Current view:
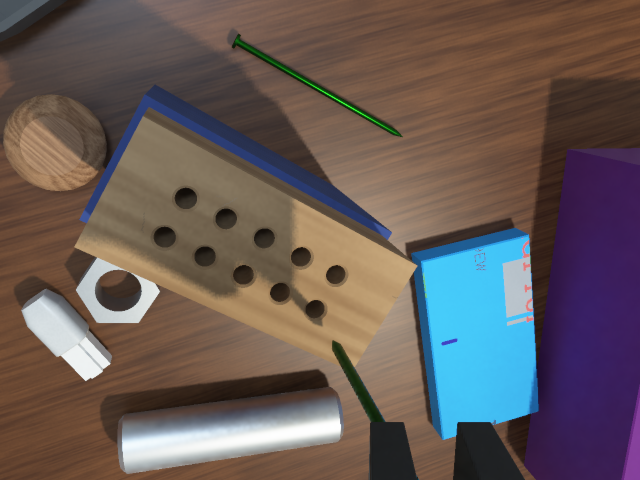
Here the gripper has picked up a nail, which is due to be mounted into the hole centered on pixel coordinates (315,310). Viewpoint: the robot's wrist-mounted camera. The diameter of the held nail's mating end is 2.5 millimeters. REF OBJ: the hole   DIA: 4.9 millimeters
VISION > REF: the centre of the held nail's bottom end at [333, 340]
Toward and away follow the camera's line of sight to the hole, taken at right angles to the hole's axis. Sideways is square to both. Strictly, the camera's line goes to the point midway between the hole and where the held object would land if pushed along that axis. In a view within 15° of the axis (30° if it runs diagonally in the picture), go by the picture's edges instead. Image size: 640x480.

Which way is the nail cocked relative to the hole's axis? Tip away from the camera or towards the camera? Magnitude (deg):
0 degrees
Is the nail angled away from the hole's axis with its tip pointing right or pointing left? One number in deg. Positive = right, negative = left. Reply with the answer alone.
0
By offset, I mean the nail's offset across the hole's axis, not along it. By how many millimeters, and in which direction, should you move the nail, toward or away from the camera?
7.3 mm toward the camera
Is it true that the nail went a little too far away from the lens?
Yes
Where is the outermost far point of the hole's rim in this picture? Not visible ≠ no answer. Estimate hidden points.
[319, 317]
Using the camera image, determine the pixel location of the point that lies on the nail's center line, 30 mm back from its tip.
[370, 407]
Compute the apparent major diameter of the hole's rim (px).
20 px
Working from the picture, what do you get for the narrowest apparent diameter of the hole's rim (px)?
18 px
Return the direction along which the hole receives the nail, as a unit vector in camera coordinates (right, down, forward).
[-0.22, -0.28, 0.93]
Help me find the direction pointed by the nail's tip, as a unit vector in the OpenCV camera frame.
[-0.22, -0.28, 0.93]
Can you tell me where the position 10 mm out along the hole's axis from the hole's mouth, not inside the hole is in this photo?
[325, 327]
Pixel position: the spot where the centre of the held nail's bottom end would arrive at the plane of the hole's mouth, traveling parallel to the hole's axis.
[328, 332]
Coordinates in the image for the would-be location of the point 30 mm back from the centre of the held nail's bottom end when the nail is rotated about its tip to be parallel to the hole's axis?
[370, 407]
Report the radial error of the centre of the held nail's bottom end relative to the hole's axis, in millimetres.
7.3 mm
